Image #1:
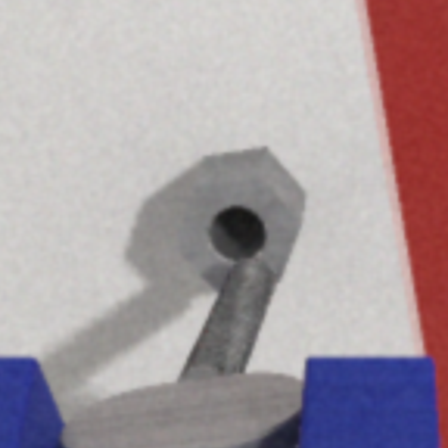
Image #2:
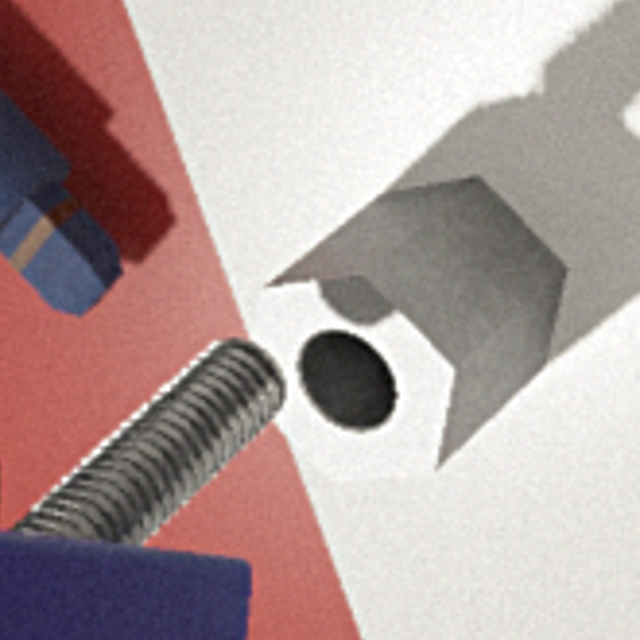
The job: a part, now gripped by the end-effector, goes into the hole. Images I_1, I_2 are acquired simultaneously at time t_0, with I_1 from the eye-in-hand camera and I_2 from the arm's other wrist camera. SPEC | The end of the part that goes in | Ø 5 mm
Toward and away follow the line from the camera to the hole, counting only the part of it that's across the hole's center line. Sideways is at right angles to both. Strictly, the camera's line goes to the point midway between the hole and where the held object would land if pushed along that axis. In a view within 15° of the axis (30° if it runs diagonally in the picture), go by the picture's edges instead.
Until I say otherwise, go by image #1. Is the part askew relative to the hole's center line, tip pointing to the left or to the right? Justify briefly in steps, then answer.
Tip at (252, 280)
30 mm back along its center line: (200, 404)
If it were straight, that would be at (226, 401)
The difference has a component of 24.8 px to the left
At about 12.51 px/mm, that's 24.8 / 12.51 = 2.0 mm
Its back end leans asin(2.0 / 30) = 4° that way, so its tip points to the right
Final answer: Right
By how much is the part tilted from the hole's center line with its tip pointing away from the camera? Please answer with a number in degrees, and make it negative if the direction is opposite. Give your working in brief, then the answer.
If it were straight, the part would be seen about 20° from end-on
It's seen about 21° from end-on
Its back end leans 21 - 20 = 1° further from the camera, so its tip points nearer to the camera
Final answer: -1
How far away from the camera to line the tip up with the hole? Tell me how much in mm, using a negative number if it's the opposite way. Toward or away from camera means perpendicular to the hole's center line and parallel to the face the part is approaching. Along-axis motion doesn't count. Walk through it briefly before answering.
Image #1: tip at (252, 280), hole at (237, 234)
Image #2: tip at (247, 378), hole at (346, 381)
Let g be the gap along the axis, d the offset away from image #1's camera, and s the offset to the right in image #1
s ≈ 2.5 mm
In image #1 it looks 3.9 mm out along the axis: 0.31 g + 0.95 d - 0.02 s = 3.9
In image #2 it looks 3.5 mm out along the axis: 0.69 g - 0.57 d + 0.45 s = 3.5
Solving: g = 5.4 mm, d = 2.4 mm
Final answer: -2.4
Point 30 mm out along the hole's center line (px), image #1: (208, 343)
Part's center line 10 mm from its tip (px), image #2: (144, 473)
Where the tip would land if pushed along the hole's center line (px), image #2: (306, 328)
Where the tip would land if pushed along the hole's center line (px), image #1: (256, 262)
